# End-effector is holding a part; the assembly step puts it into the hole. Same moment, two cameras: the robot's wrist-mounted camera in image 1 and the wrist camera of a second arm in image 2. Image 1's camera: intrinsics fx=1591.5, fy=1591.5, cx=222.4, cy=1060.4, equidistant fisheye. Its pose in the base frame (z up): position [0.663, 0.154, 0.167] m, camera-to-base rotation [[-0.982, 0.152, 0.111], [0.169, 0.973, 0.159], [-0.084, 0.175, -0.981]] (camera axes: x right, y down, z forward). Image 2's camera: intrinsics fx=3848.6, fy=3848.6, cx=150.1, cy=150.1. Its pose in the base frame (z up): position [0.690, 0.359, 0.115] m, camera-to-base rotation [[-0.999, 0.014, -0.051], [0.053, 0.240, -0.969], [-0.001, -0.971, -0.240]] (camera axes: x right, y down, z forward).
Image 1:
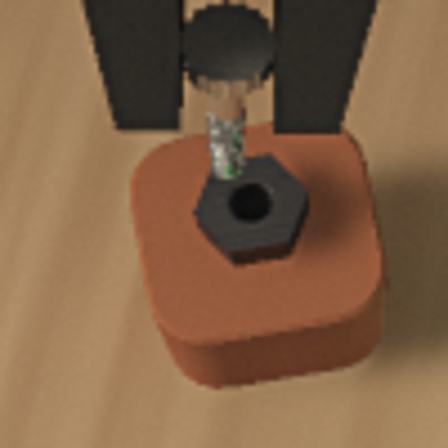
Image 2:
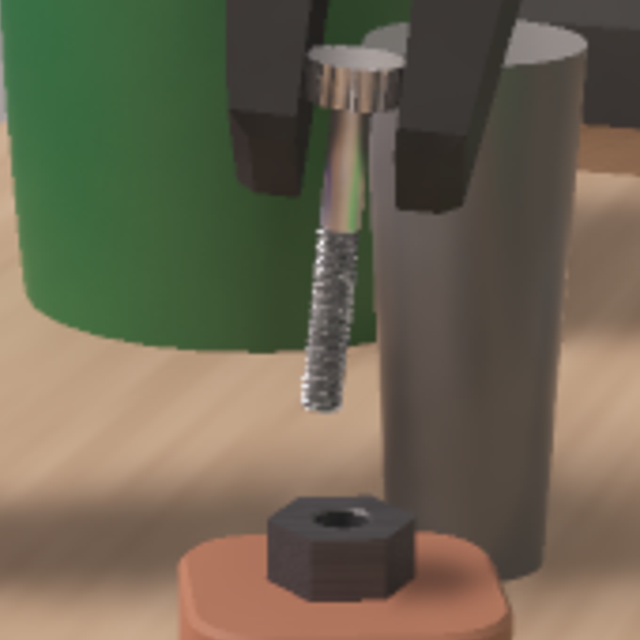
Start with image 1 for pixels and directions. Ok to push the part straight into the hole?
No. Tilt the part's rear end 5 degrees left, pivoting on its bottom. Move the part 0.001 m right and 0.001 m closer to the camera. Then push it straight in.
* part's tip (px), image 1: (226, 164)
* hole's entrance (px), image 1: (250, 201)
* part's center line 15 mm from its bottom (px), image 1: (227, 98)
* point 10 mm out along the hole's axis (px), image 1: (242, 162)
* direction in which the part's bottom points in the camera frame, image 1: [0.00, -0.18, 0.98]
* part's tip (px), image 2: (321, 407)
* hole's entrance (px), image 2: (341, 517)
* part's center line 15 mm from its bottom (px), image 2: (341, 206)
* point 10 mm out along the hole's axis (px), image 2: (343, 384)
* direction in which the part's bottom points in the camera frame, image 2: [-0.08, 0.96, 0.26]
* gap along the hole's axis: 0.008 m
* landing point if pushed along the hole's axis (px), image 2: (320, 513)
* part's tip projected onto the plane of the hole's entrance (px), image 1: (233, 195)

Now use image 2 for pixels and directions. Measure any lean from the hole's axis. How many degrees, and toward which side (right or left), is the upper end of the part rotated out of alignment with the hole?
5° to the right

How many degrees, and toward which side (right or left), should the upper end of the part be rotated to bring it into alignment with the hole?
5° to the left
